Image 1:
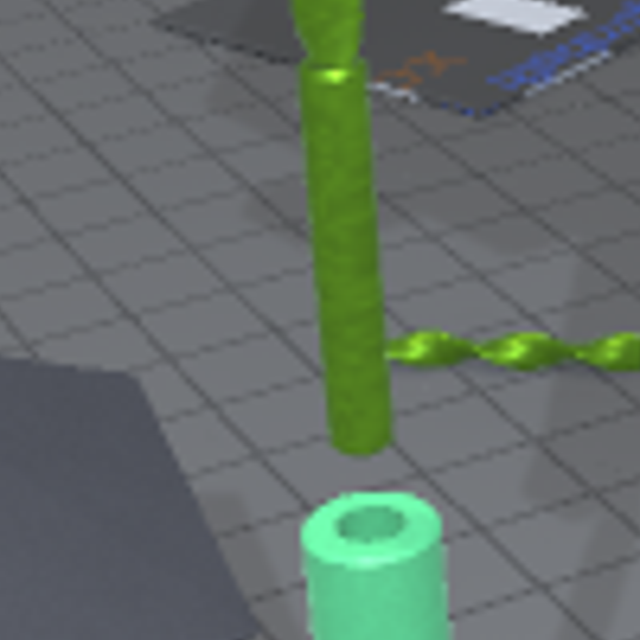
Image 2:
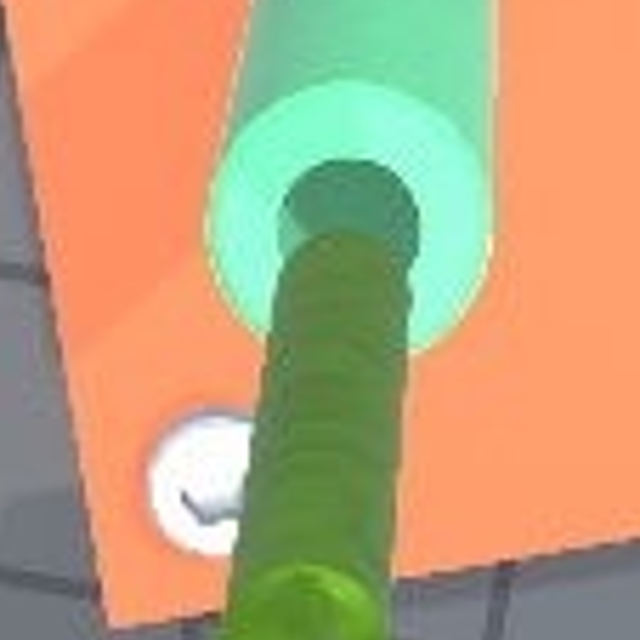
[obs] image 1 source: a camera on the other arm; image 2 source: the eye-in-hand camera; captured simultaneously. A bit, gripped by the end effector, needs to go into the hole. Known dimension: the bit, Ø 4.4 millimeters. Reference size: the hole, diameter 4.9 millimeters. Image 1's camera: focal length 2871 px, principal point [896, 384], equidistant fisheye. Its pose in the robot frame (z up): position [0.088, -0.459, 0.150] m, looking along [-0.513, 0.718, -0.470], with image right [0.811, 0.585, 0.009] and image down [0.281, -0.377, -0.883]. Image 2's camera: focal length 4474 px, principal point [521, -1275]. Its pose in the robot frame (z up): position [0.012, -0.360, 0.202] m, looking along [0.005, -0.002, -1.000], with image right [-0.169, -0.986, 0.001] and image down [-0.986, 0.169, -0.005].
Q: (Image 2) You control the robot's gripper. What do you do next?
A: It's lined up and straight, so push it straight in.
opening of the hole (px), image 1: [370, 523]
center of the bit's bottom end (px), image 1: [362, 443]
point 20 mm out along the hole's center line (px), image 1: [346, 254]
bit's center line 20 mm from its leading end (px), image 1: [339, 166]
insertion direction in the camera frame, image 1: [-0.01, 0.88, 0.47]
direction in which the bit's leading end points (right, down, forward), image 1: [-0.01, 0.88, 0.47]
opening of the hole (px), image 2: [348, 230]
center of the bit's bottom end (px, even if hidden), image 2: [343, 294]
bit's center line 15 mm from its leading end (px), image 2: [322, 475]
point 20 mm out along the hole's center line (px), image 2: [322, 459]
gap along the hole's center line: 6.2 mm
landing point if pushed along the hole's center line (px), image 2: [350, 230]
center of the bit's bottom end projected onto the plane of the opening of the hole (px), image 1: [370, 524]
